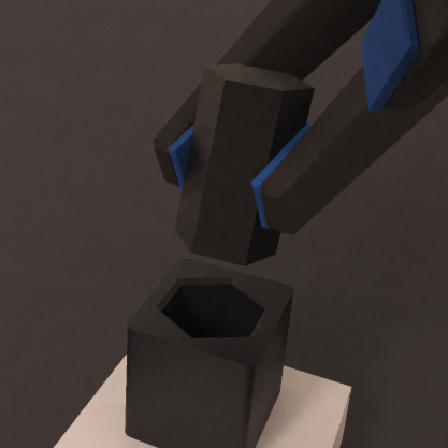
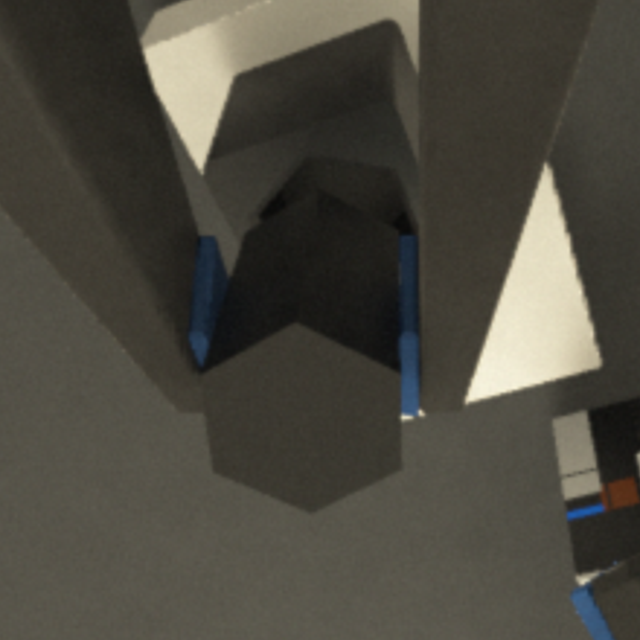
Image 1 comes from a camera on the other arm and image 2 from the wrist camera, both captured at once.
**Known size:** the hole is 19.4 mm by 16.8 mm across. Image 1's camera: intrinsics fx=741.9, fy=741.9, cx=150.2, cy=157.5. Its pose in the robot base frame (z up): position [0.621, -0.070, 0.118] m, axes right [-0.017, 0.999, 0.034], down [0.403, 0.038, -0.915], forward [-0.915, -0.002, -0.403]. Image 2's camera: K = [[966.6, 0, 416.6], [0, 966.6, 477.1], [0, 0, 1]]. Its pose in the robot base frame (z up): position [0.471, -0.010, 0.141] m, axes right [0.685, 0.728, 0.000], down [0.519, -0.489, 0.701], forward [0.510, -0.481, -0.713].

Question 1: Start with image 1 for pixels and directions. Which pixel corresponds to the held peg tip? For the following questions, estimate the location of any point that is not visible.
(224, 241)
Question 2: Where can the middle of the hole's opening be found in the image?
(214, 305)
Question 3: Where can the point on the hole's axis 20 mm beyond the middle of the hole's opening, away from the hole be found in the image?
(222, 209)
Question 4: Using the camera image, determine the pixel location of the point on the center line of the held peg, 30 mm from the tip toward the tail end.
(258, 79)
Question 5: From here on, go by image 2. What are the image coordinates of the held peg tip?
(324, 272)
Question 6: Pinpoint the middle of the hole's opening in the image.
(338, 233)
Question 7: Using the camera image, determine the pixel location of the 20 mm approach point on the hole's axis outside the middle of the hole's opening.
(327, 333)
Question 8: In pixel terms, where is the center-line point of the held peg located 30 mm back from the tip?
(304, 421)
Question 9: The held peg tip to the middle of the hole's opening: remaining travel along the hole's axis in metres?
0.0122 m
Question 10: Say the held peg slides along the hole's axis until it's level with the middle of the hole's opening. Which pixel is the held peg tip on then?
(331, 215)
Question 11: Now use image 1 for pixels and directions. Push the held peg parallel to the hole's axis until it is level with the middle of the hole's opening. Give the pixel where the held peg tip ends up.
(219, 299)
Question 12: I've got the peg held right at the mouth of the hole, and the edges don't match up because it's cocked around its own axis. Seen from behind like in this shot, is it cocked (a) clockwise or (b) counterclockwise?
a
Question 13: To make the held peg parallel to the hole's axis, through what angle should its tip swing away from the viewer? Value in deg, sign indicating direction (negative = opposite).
6
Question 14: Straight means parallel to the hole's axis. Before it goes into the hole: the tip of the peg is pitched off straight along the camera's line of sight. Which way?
Toward the lens
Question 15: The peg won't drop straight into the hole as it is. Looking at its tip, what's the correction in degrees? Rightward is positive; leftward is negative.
+6°
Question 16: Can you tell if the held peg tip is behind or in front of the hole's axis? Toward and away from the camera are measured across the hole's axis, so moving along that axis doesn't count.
behind
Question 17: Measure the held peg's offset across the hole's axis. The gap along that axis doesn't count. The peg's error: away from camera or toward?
Away from the camera.
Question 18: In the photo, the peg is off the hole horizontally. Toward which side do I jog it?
The left side
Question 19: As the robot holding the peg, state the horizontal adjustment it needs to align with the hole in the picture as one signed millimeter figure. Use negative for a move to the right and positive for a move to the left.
+0.9 mm
